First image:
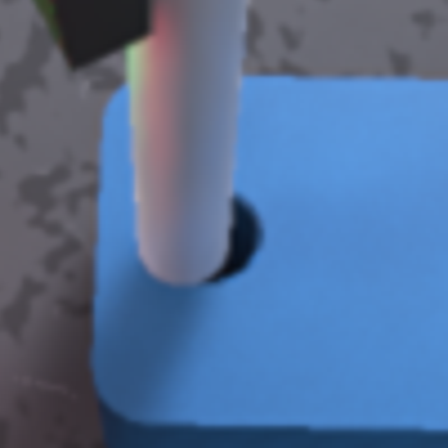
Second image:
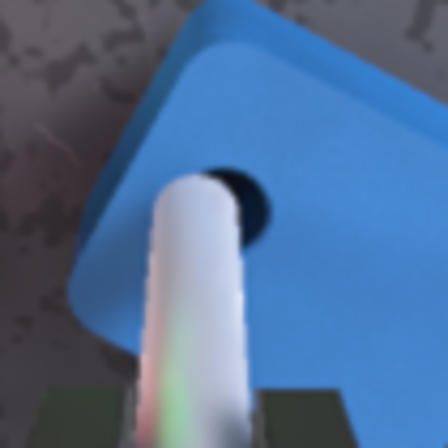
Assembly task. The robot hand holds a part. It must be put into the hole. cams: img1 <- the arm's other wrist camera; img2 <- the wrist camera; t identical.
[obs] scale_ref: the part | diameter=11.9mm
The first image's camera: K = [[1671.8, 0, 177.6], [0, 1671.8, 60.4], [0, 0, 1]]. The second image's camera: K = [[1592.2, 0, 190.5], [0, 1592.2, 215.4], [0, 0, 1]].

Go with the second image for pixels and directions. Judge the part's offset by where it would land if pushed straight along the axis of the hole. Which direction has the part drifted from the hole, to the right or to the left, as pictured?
It has drifted to the left.

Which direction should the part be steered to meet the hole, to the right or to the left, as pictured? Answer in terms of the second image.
It should be steered to the right.
